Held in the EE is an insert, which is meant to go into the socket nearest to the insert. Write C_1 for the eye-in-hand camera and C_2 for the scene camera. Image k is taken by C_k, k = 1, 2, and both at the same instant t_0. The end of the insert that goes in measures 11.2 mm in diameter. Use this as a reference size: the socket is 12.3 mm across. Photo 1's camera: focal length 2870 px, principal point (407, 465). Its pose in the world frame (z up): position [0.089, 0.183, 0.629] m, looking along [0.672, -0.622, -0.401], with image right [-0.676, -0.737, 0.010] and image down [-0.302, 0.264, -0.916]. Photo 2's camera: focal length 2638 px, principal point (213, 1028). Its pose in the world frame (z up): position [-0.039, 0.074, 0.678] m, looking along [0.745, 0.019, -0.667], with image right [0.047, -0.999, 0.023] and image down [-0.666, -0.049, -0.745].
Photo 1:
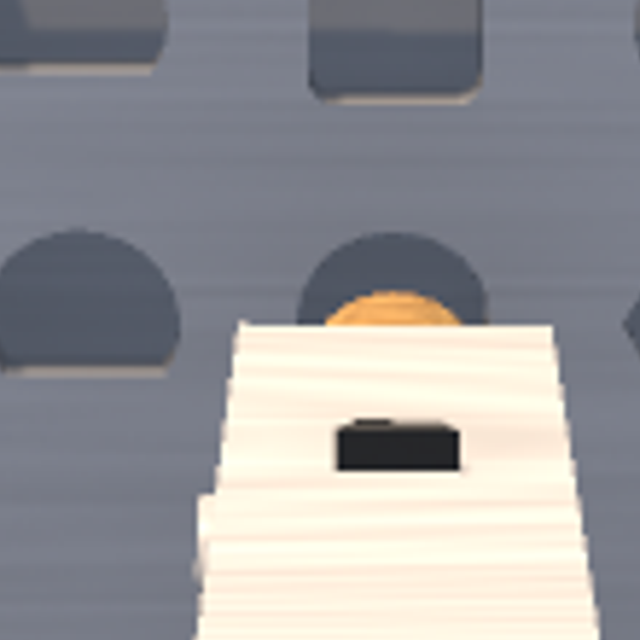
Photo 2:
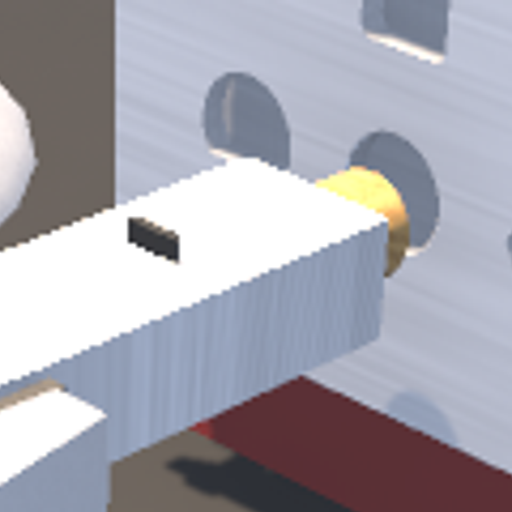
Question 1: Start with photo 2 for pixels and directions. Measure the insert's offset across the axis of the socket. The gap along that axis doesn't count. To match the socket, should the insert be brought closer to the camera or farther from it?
Closer
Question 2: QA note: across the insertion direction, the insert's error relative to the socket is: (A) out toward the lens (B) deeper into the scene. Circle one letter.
B
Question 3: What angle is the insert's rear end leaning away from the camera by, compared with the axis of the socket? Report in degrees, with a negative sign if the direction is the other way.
0.5
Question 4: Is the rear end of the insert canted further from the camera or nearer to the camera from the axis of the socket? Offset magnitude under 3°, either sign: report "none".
none
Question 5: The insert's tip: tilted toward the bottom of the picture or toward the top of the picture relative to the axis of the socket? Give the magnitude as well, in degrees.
Down, 1.0°
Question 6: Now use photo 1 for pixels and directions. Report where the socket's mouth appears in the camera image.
(393, 323)
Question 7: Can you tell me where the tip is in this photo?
(393, 371)
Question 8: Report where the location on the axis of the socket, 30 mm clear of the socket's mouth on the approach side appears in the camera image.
(404, 515)
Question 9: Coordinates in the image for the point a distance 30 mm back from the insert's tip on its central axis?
(395, 568)
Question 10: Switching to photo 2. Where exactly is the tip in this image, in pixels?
(370, 222)
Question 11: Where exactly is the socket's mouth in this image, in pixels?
(391, 194)
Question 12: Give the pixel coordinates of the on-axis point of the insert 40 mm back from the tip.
(82, 345)
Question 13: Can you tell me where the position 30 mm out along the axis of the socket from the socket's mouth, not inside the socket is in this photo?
(185, 287)
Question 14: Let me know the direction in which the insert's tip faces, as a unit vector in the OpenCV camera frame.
[0.70, -0.45, 0.55]
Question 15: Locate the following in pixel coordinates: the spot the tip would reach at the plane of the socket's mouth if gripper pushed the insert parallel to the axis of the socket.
(389, 214)
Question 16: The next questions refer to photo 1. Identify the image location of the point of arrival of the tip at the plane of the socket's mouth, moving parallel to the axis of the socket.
(392, 354)
